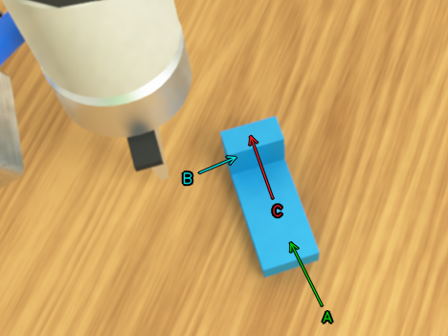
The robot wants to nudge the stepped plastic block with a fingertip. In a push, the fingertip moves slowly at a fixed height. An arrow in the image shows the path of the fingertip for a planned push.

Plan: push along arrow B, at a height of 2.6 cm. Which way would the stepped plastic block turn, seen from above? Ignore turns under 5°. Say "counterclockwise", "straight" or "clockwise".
clockwise

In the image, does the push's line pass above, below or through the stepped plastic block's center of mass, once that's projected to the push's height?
Above it

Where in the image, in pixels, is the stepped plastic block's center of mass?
(266, 189)

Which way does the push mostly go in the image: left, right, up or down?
right

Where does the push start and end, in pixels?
From (199, 172) to (235, 157)
